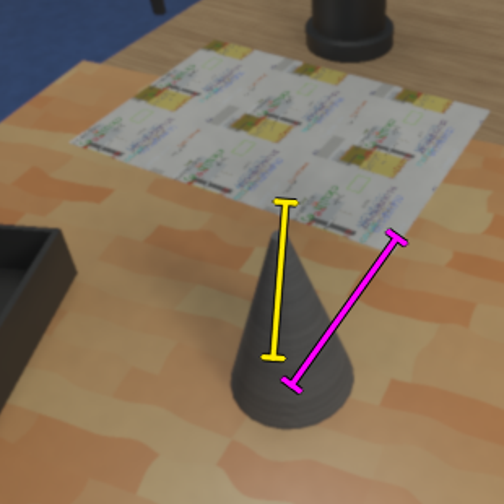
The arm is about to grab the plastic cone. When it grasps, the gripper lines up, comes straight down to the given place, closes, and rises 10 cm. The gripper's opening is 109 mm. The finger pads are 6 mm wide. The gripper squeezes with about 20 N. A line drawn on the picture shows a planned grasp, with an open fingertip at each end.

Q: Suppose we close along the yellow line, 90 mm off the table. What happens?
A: It's held firmly, and lifts cleanly.
